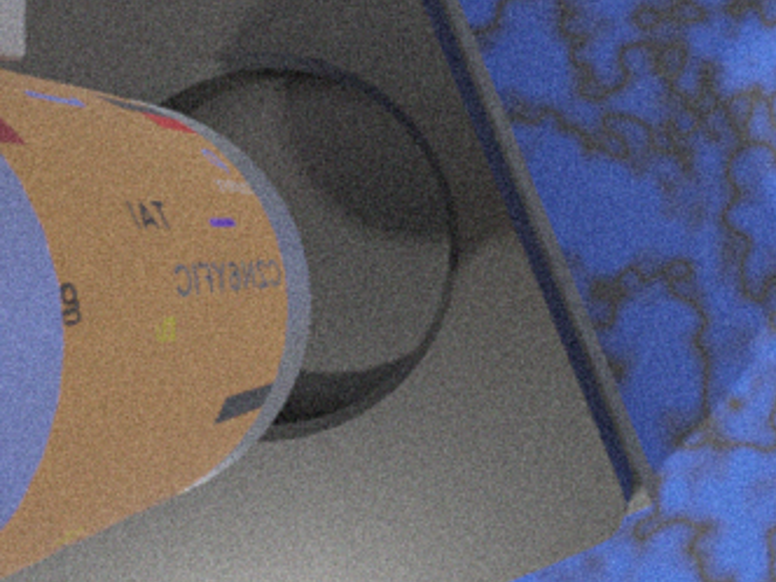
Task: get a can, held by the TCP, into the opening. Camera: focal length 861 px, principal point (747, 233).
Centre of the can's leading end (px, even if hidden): (115, 302)
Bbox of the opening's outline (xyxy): [76, 65, 445, 427]
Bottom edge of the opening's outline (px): (271, 427)
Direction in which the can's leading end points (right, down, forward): [-0.03, 0.00, 1.00]
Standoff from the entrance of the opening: 24 mm
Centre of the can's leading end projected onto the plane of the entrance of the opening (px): (231, 290)
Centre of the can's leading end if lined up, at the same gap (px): (153, 247)
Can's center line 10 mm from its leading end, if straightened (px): (48, 309)
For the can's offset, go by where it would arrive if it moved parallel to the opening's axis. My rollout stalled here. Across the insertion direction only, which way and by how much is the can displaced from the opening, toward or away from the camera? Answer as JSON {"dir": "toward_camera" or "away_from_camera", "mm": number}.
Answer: {"dir": "away_from_camera", "mm": 5}
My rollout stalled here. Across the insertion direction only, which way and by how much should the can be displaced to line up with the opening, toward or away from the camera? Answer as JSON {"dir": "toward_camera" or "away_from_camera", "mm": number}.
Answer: {"dir": "toward_camera", "mm": 5}
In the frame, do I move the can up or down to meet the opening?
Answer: up
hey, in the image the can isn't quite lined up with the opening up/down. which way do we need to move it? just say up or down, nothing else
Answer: up
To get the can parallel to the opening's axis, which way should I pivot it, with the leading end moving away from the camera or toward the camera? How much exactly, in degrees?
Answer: 0 degrees
